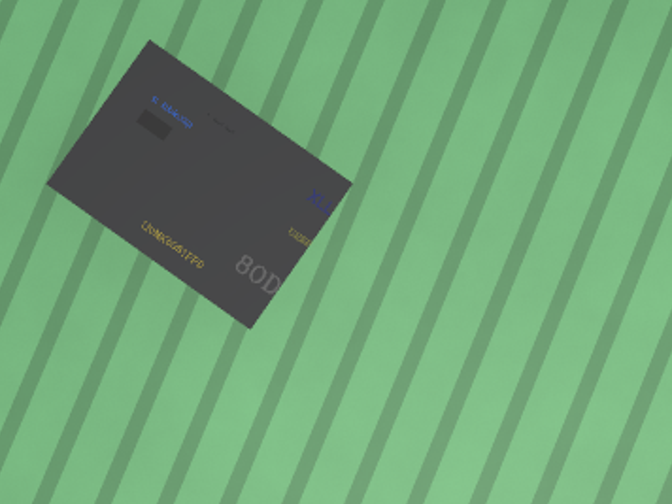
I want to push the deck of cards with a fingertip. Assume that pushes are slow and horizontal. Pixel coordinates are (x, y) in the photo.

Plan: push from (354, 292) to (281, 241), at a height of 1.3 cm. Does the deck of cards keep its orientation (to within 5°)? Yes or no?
Yes
